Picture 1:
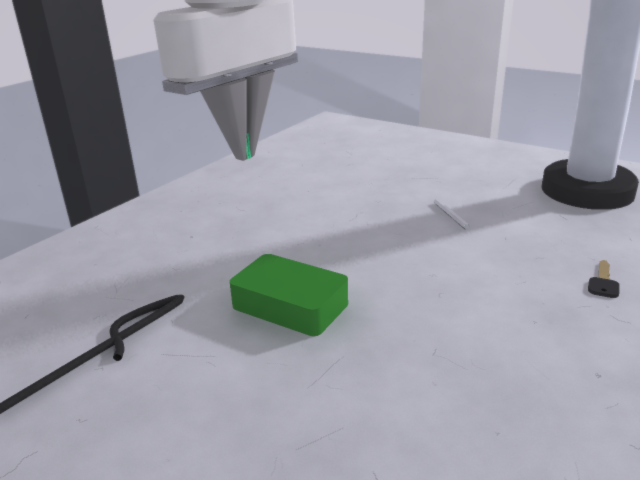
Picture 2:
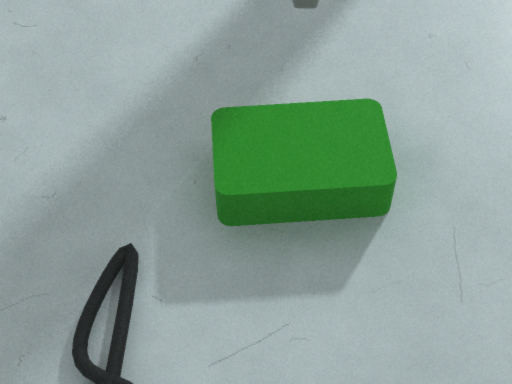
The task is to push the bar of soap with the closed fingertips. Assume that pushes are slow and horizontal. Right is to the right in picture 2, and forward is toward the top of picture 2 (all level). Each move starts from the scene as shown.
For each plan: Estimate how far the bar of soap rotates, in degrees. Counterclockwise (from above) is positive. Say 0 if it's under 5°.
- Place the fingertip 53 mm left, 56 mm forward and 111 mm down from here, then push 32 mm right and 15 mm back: 0
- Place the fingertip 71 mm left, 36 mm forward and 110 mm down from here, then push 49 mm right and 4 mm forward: -9
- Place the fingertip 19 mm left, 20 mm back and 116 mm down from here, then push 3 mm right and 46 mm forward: -29
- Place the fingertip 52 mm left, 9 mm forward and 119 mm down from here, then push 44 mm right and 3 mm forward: 13
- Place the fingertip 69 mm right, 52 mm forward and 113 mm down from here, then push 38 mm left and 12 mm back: 0
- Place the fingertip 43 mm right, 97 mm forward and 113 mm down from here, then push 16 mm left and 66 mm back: -32
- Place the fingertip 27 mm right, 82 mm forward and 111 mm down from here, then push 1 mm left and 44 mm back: -25
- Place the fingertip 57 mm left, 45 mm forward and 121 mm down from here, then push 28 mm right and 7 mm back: 0
